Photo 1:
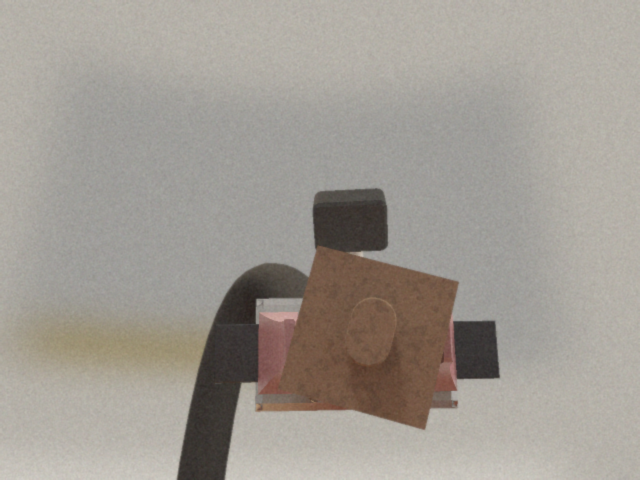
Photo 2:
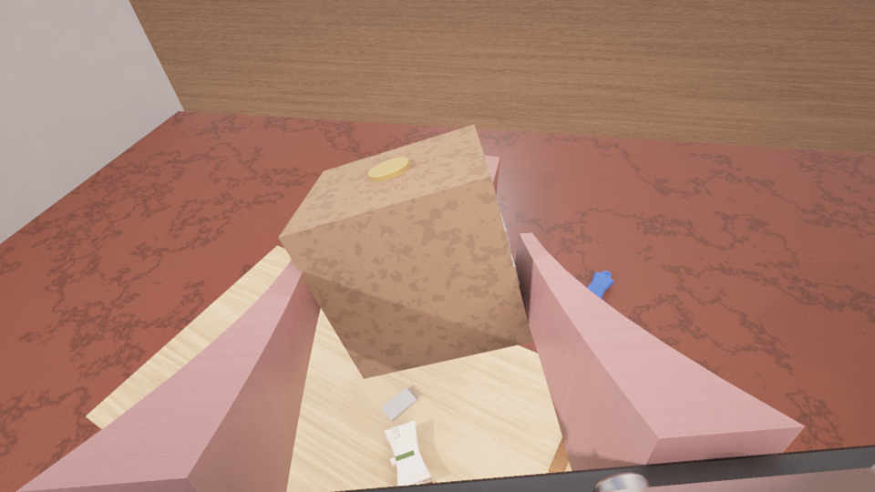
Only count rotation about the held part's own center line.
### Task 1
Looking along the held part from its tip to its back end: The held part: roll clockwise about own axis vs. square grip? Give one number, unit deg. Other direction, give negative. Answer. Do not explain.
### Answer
+16

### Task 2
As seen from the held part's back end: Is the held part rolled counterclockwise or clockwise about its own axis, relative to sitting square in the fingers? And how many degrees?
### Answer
Counterclockwise, 16°

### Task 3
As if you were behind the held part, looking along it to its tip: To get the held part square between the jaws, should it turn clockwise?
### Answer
Yes

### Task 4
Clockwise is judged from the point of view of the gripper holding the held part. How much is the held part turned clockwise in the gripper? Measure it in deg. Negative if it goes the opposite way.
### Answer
-16

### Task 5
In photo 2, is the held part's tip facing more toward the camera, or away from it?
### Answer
Away
